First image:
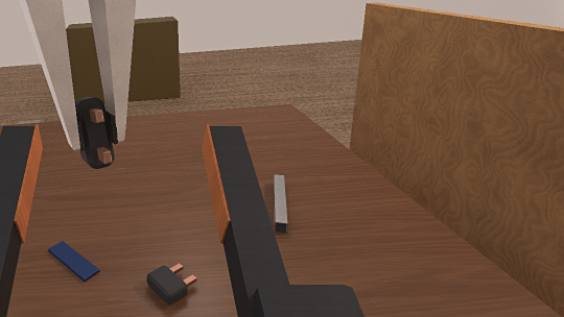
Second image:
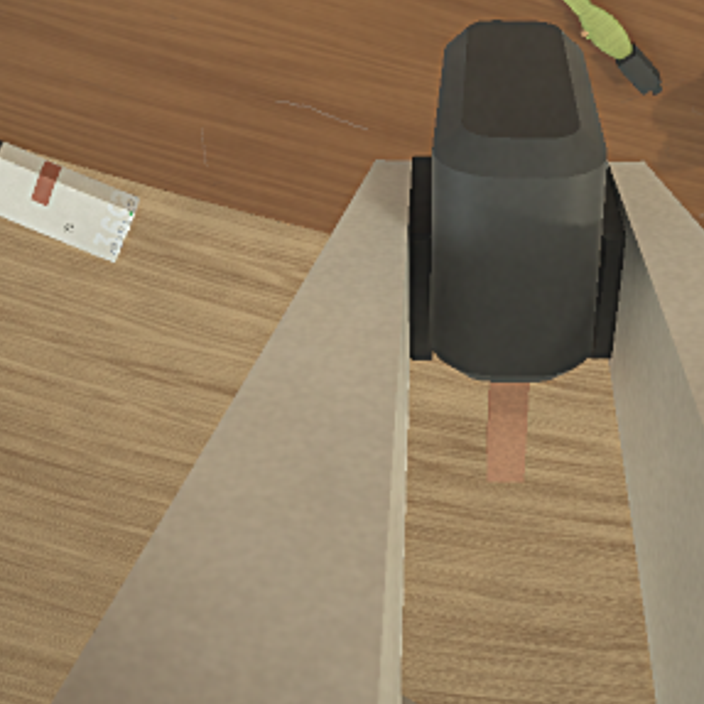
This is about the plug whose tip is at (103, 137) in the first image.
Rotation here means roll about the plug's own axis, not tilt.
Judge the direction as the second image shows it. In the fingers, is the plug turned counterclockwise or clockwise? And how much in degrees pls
2° clockwise
